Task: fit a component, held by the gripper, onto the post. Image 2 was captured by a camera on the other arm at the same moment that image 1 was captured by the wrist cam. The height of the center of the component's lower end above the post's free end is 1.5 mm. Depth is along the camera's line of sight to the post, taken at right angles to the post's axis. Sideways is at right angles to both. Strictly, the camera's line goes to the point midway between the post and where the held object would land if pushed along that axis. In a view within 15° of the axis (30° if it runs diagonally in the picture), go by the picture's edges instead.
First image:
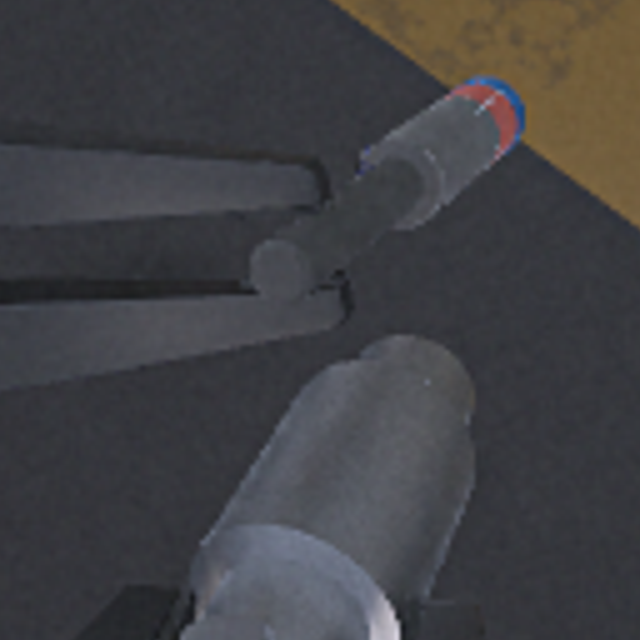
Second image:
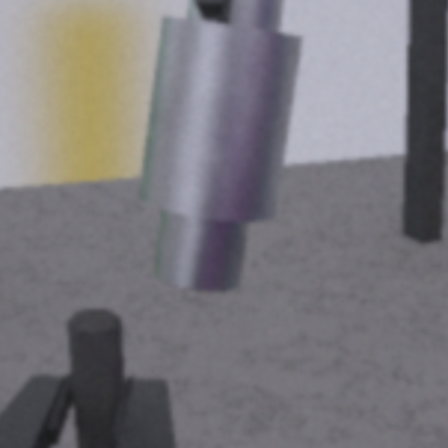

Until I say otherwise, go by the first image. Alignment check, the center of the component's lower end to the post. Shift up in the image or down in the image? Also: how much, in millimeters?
25.7 mm up
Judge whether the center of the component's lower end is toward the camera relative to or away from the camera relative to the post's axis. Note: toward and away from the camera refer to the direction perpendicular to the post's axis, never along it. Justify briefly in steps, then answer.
The first image: leading end at (413, 389), post at (277, 275)
The second image: leading end at (196, 278), post at (94, 315)
Let g be the gap along the axis, d the offset away from the first image's camera, and s the offset downward in the first image
s ≈ 25.7 mm
In the first image it looks -5.6 mm out along the axis: 0.53 g + 0.84 d - 0.1 s = -5.6
In the second image it looks 6.7 mm out along the axis: 0.93 g - 0.33 d + 0.15 s = 6.7
Solving: g = 1.5 mm, d = -4.5 mm
Final answer: Toward
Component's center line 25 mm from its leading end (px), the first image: (362, 488)
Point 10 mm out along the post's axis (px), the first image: (248, 298)
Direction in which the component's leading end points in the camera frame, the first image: [0.20, -0.38, 0.90]
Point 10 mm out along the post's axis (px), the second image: (91, 265)
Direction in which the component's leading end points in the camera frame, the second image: [-0.15, 0.98, 0.12]
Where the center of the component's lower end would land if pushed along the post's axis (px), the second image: (196, 284)
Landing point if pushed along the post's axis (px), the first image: (417, 385)
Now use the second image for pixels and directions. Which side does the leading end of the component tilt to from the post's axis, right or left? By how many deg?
9 deg left
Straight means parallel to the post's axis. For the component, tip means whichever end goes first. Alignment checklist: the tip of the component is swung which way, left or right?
left
